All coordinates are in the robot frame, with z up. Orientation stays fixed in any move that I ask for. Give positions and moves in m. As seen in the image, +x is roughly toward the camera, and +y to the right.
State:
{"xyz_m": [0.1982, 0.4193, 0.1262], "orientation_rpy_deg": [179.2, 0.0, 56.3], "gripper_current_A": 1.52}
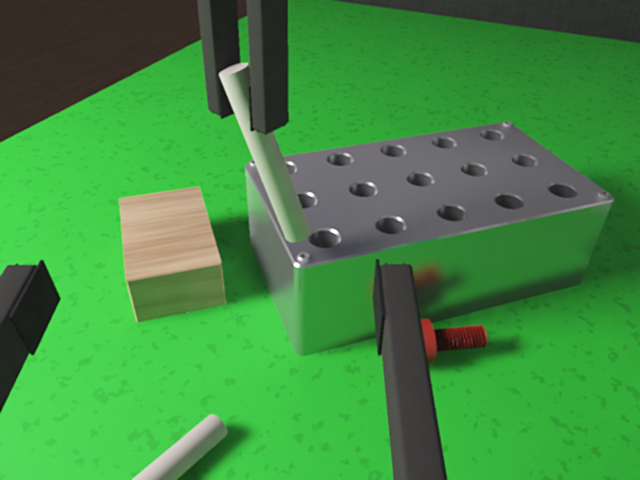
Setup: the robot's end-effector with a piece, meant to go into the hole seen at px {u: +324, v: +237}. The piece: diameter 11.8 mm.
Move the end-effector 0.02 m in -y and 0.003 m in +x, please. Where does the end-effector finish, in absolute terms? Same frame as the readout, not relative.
[0.2012, 0.3993, 0.1262]
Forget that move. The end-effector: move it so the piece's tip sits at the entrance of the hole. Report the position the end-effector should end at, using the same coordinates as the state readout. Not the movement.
[0.1828, 0.4300, 0.1144]
